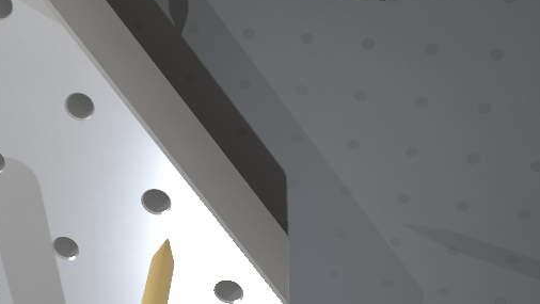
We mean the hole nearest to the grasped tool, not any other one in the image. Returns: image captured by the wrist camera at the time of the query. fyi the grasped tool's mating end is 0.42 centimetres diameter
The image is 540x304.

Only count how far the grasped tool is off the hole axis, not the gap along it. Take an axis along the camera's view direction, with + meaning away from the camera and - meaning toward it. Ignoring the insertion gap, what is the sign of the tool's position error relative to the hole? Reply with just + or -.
-
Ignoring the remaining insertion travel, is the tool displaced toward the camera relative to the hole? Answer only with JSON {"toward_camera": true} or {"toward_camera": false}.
{"toward_camera": true}
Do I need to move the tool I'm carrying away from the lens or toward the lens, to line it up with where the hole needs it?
I need to move it away from the lens.
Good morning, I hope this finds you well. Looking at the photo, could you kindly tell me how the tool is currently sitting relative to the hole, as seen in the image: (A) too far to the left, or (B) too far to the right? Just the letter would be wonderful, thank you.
B
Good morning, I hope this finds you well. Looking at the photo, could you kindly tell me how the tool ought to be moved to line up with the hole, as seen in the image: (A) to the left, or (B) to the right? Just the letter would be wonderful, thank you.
A
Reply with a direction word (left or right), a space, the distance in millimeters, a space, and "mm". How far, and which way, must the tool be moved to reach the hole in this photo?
left 4.0 mm
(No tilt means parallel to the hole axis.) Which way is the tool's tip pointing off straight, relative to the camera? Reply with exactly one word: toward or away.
away
